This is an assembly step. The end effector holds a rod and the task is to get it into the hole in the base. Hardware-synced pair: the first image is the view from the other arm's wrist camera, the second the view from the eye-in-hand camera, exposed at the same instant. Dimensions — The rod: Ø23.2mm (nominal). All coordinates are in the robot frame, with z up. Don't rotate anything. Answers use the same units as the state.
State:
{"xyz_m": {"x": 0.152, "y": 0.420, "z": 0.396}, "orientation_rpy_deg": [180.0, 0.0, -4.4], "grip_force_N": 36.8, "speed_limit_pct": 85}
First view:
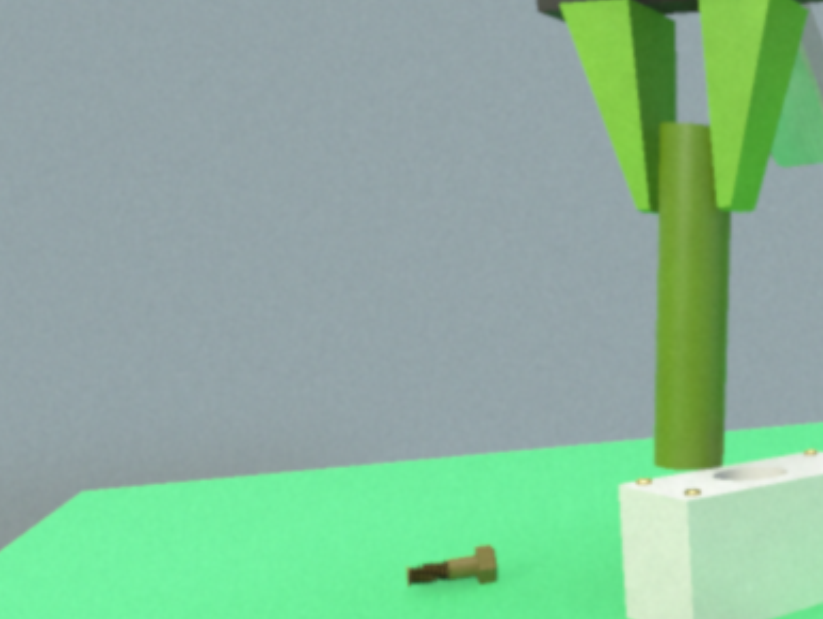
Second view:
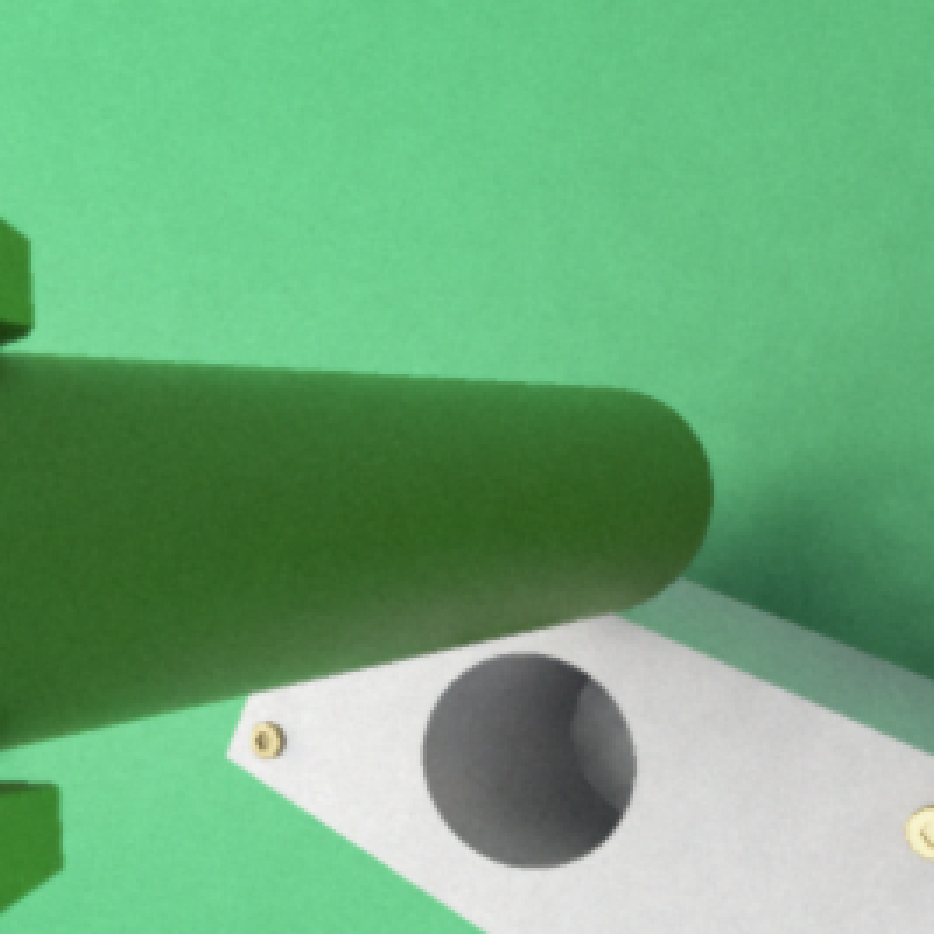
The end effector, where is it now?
{"x": 0.152, "y": 0.420, "z": 0.396}

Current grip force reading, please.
36.8 N

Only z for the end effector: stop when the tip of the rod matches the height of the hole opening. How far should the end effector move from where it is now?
{"x": 0.000, "y": 0.000, "z": -0.001}
